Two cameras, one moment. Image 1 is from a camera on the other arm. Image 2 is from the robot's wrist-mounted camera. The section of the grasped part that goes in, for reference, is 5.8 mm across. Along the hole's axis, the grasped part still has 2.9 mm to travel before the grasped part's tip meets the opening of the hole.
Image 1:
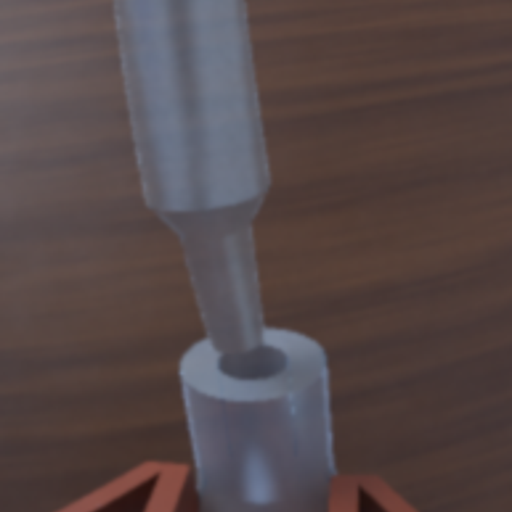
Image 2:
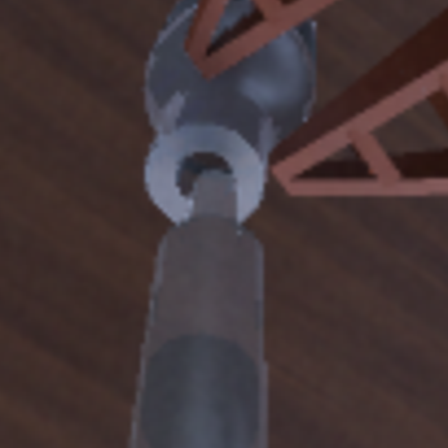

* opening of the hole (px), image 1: (252,361)
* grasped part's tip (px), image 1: (237,339)
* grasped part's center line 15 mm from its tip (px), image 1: (204,170)
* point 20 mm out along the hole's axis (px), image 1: (234,138)
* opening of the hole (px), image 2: (204,178)
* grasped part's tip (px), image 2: (216,189)
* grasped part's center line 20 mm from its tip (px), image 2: (207,301)
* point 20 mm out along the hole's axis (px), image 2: (179,270)
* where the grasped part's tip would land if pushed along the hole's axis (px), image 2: (218,178)
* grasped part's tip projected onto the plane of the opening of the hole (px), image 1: (240,368)
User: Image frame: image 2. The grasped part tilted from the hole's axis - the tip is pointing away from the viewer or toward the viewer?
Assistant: toward
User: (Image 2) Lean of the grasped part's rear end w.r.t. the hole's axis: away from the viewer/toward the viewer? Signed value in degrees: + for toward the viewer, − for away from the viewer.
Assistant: -3
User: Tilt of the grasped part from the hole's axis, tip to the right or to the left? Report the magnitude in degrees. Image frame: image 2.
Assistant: 4° left
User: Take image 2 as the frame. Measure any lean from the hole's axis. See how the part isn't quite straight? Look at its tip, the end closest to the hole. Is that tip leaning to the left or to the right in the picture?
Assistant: Left
